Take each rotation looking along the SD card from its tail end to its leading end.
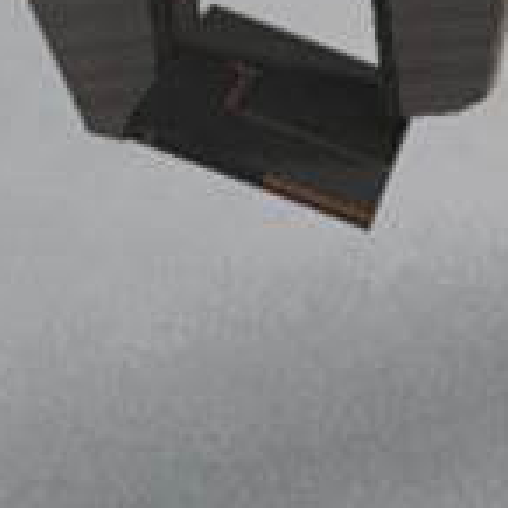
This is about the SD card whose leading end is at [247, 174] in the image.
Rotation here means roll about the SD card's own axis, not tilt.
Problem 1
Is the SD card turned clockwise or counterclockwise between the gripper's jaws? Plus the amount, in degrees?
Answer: Counterclockwise, 27°

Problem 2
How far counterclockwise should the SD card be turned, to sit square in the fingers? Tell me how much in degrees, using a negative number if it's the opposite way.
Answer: -27
